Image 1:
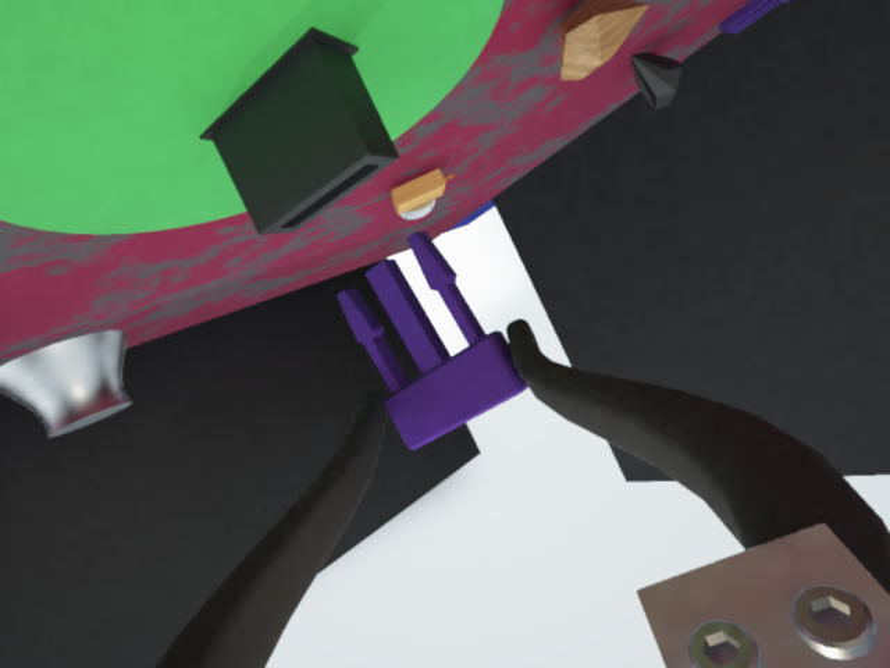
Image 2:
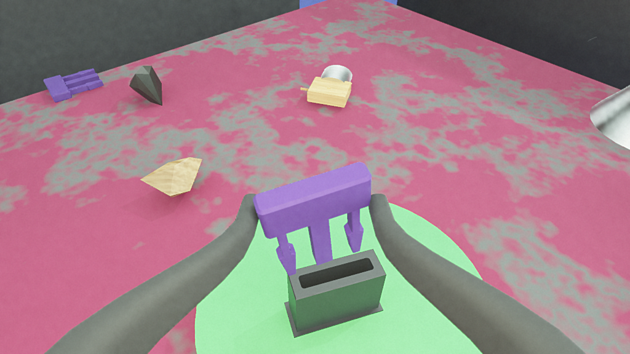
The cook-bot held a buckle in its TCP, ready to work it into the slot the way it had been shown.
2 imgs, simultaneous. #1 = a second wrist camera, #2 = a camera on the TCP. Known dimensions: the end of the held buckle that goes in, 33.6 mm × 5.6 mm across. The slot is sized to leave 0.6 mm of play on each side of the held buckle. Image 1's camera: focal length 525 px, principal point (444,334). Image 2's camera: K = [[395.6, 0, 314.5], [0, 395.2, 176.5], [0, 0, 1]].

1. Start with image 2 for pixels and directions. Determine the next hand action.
Swing the buckle's back end 5.1° right and 6.2° away from the camera, pivoting on its leading end. Shift the buckle 6.3 mm right and 9.2 mm away from the camera. Then guide it straight in.
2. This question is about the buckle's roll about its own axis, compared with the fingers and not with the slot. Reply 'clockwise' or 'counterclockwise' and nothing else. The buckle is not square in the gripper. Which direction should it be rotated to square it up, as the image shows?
clockwise
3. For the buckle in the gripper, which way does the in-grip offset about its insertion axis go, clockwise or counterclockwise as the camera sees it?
counterclockwise
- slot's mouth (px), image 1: (327,198)
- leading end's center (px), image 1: (379,265)
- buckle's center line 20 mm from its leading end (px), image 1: (418,331)
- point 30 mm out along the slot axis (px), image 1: (375,296)
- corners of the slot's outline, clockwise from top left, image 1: (278,228), (366,164), (381,165), (294,227)
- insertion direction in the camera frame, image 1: [-0.43, -0.90, -0.02]
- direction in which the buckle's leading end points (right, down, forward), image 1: [-0.50, -0.86, 0.09]
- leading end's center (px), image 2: (322,257)
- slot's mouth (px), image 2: (336,272)
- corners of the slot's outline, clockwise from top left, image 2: (297,276), (368,257), (374,269), (302,289)
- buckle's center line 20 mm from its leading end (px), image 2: (318,230)
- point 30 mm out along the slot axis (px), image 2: (340,231)
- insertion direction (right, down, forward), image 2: [-0.01, 0.72, 0.69]
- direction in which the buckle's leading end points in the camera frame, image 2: [0.08, 0.65, 0.76]
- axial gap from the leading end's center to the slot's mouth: 24.2 mm
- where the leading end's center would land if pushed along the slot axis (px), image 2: (321,289)
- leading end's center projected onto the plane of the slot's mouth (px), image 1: (338,180)
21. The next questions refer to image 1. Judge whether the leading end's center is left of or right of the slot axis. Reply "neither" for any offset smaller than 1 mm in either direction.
right
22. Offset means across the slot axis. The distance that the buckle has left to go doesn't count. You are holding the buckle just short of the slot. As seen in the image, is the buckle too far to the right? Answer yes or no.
Yes
